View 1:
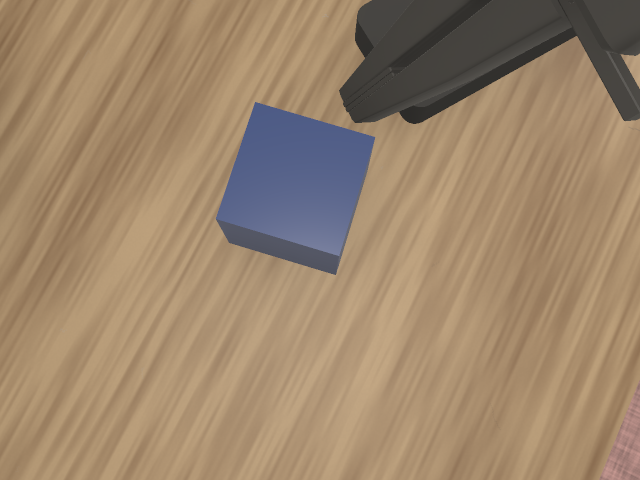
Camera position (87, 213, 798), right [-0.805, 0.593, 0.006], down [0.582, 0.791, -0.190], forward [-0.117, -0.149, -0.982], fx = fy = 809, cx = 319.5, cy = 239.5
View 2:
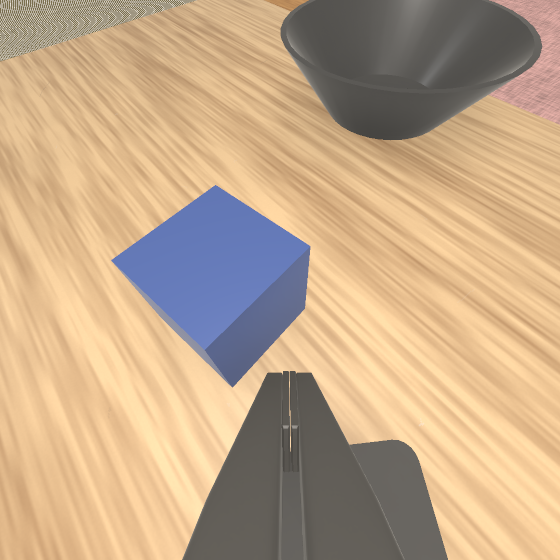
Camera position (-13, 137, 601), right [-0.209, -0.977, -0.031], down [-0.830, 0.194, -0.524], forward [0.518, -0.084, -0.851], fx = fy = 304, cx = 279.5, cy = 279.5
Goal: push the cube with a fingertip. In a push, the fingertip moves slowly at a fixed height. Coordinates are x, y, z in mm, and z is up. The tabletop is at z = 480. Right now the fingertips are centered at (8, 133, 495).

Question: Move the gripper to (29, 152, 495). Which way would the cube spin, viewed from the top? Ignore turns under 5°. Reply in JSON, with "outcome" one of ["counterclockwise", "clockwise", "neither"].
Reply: {"outcome": "clockwise"}

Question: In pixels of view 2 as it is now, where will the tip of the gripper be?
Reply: (223, 343)

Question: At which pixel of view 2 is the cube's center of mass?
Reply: (224, 288)
